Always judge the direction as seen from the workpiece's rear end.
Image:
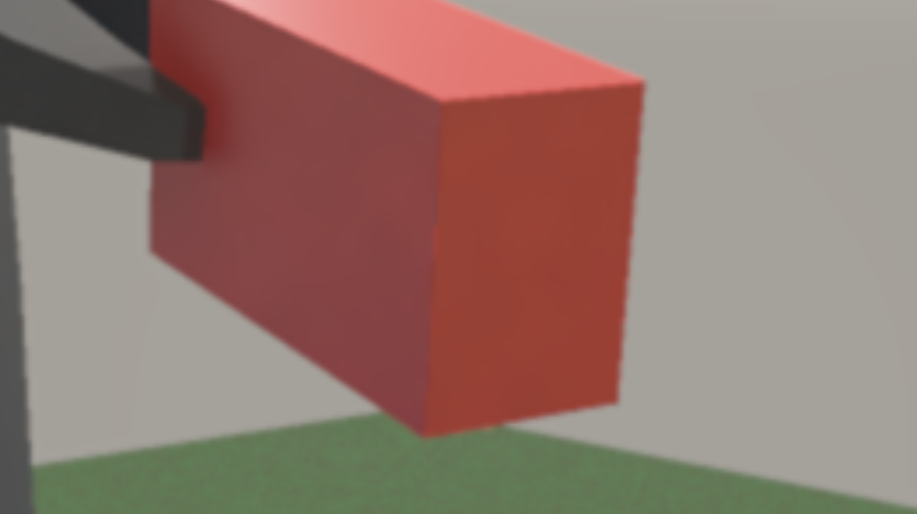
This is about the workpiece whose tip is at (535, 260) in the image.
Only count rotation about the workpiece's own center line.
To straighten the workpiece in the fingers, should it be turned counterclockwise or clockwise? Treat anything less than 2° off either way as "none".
counterclockwise
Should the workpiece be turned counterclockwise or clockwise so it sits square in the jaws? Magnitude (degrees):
counterclockwise, 5°
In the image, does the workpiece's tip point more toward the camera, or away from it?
toward
